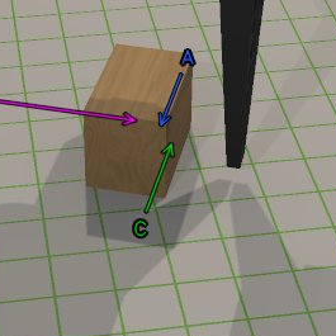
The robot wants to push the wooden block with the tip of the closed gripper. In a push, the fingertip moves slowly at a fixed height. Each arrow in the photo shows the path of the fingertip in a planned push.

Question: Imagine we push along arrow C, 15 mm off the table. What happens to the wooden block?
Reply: It slides, and turns counterclockwise by about 20° (seen from above).
